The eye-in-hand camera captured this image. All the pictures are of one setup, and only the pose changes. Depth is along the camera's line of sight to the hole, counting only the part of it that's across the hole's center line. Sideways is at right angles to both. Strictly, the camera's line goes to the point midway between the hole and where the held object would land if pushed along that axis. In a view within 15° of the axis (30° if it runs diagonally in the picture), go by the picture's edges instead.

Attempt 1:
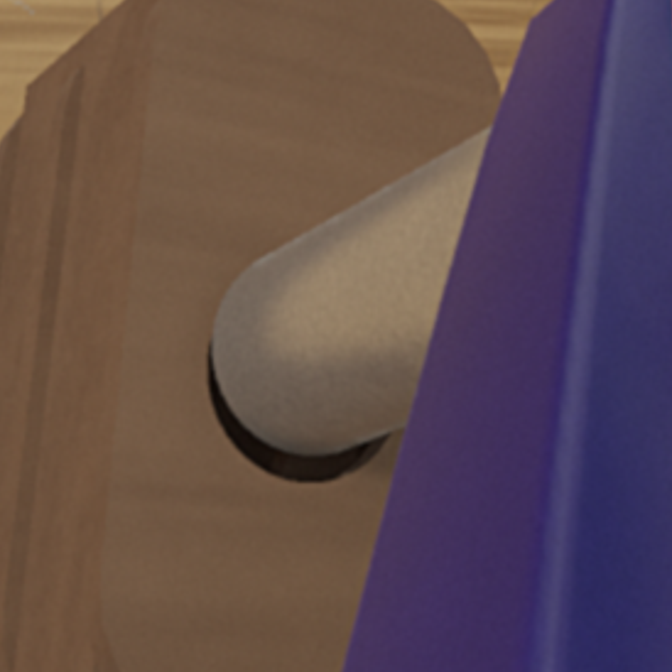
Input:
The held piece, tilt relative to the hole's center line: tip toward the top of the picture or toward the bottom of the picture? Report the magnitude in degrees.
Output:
0 degrees
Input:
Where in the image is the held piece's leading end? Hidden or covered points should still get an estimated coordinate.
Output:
(302, 354)
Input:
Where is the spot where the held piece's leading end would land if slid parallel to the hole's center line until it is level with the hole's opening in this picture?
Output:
(301, 354)

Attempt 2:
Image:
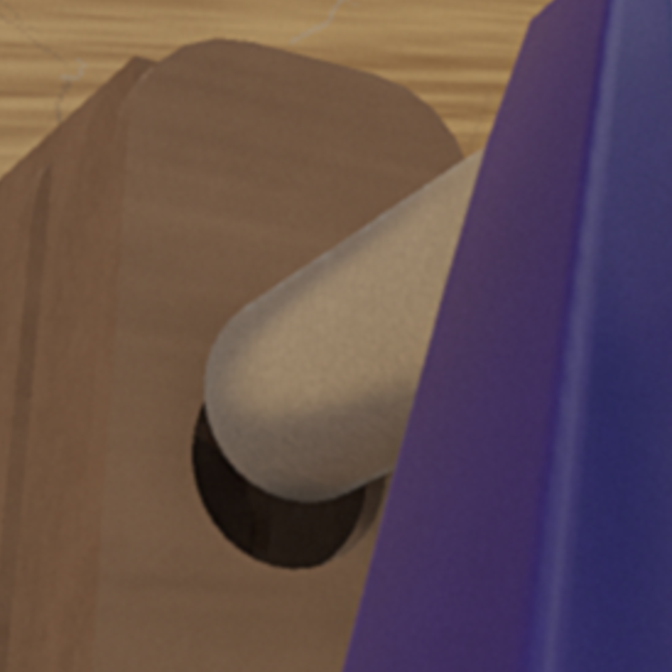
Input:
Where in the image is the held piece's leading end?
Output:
(294, 399)
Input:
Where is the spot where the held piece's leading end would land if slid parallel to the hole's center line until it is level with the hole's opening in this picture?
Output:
(272, 412)

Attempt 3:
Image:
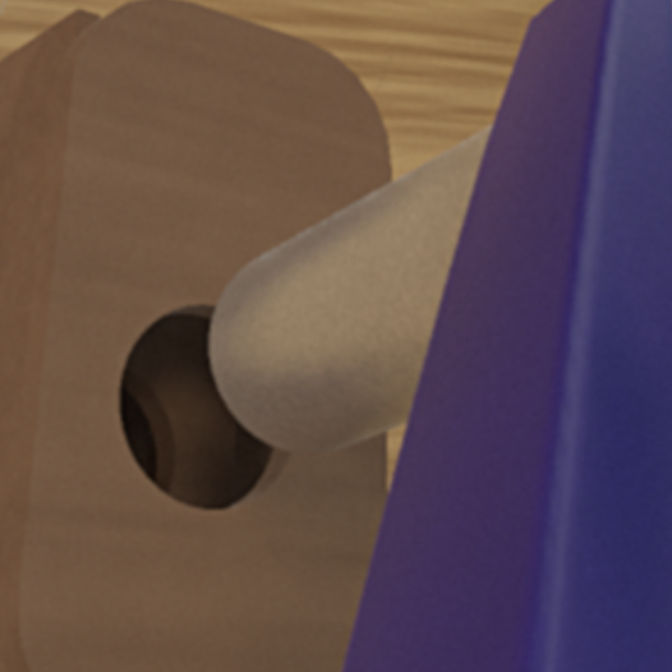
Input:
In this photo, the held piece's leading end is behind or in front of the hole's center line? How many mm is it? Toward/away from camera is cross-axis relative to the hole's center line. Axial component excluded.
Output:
0.3 mm behind
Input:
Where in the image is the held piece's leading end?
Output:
(299, 352)
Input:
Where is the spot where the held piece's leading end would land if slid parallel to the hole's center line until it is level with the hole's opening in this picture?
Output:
(208, 388)

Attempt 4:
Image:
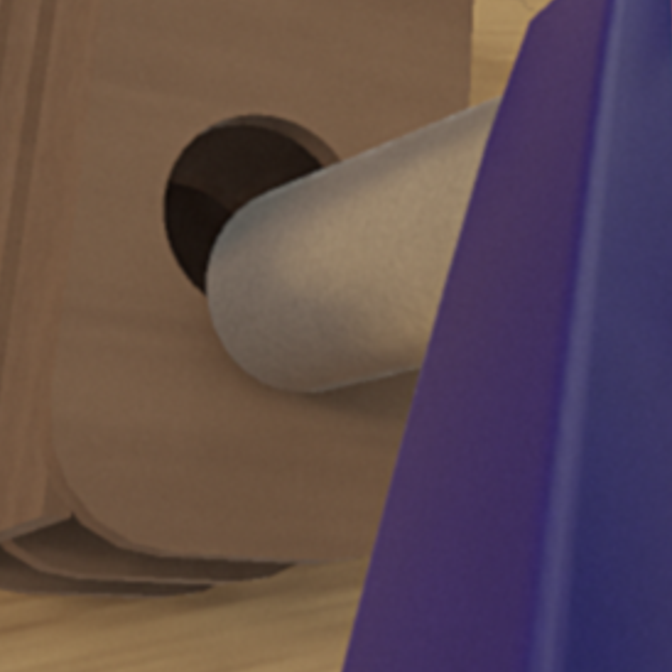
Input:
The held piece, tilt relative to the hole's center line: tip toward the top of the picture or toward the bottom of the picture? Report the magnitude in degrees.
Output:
4 degrees up
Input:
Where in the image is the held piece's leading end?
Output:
(295, 291)
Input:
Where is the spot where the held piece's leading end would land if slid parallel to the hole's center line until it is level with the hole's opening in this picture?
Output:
(288, 294)

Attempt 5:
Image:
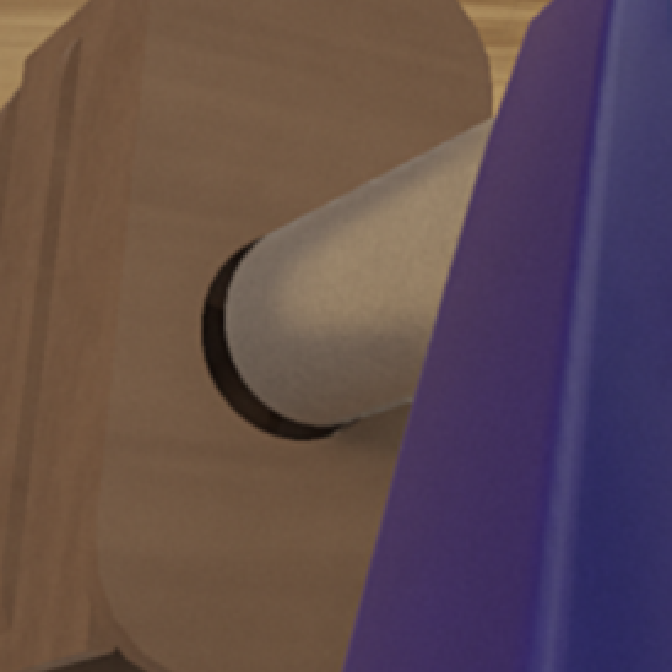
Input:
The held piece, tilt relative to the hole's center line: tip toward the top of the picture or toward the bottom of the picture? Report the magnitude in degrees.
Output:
2 degrees up
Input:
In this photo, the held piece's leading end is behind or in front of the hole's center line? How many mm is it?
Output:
0.3 mm behind
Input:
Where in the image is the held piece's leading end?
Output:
(314, 324)
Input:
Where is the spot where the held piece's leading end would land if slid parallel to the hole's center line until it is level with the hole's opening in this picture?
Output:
(301, 331)

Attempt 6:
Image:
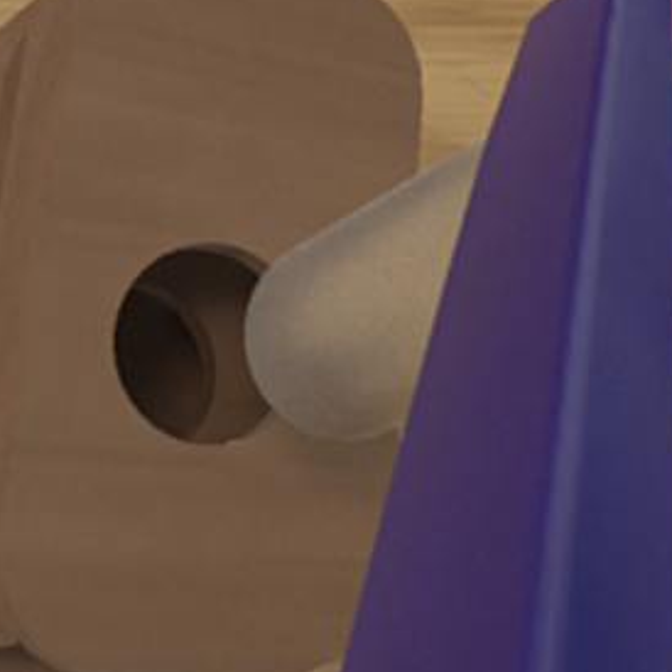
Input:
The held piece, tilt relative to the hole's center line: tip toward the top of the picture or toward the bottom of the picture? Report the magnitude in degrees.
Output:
4 degrees down
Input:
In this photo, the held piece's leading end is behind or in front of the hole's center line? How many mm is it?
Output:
5.8 mm behind
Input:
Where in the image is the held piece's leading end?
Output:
(335, 341)
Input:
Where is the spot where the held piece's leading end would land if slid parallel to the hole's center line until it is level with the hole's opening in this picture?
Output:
(266, 364)

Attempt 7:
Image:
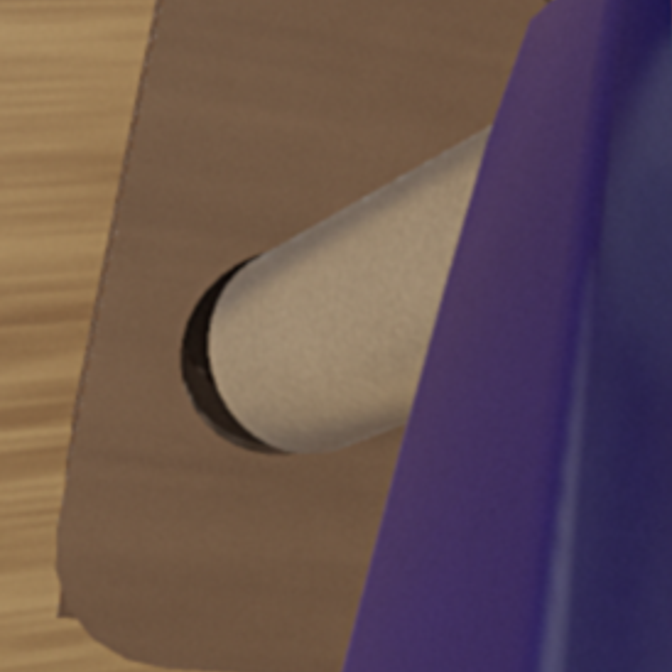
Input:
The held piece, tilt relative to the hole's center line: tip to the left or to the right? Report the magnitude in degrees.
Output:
23 degrees left
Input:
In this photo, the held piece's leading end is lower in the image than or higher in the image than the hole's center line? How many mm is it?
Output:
1.9 mm higher
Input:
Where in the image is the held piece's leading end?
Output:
(299, 352)
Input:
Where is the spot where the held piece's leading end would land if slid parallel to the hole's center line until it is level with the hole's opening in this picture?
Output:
(292, 336)
